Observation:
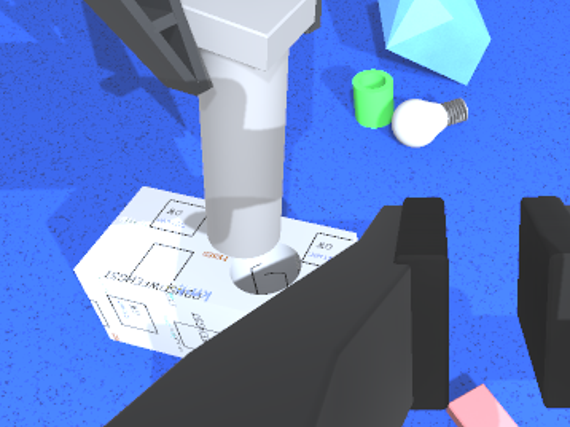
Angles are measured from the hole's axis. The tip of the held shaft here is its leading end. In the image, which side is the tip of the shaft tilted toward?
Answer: Left

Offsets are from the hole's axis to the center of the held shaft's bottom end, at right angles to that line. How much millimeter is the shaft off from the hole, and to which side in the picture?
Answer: 4 mm to the left
